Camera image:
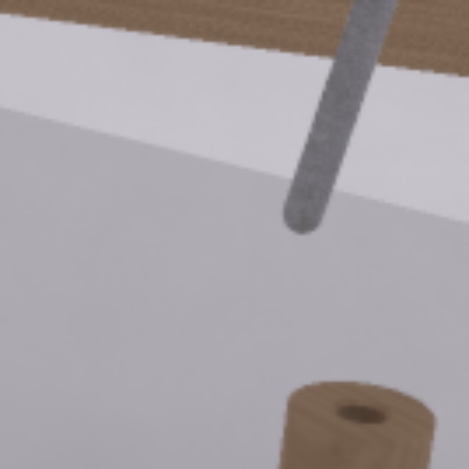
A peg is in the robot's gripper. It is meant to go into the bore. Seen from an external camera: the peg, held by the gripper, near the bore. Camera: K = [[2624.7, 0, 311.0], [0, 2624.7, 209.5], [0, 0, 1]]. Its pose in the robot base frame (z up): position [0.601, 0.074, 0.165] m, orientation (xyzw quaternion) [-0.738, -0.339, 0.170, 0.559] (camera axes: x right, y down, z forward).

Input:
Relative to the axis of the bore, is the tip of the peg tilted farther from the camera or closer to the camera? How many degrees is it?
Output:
9° closer
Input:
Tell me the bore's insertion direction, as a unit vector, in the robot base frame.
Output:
[0.00, 0.00, -1.00]
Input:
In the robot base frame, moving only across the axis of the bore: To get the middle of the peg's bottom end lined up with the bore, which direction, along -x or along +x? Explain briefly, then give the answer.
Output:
Move right ≈ 11.1 mm, along [0.76, 0.65, 0.00]
Move farther from the camera ≈ -26.7 mm, along [-0.65, 0.76, 0.00]
x: 11.1 × 0.76 + -26.7 × -0.65 = 25.8 mm
Answer: +x
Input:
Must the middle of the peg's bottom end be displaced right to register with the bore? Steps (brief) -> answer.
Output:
Tip at [296, 232], bore at [361, 411]
Gap along the axis ≈ 12.1 mm
Pushed straight in, it lands at [284, 319]
Its miss has a component of 88.9 px left
Scale that way ≈ 8.01 px/mm
Offset = 88.9 / 8.01 = 11.1 mm
Answer: yes
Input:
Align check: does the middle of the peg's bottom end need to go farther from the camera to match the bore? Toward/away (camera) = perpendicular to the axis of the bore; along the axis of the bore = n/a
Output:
no
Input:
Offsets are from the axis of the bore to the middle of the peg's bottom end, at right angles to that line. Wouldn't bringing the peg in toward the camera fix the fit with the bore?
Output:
Yes
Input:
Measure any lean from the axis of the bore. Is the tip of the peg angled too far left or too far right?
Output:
Too far left
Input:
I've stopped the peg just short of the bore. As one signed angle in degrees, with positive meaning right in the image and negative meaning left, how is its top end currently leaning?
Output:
11°
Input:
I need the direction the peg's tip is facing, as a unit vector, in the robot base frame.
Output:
[-0.04, -0.24, -0.97]
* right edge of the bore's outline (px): [387, 414]
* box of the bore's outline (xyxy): [336, 400, 386, 421]
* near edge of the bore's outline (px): [360, 421]
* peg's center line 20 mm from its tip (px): [346, 85]
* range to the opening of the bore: 31.6 cm
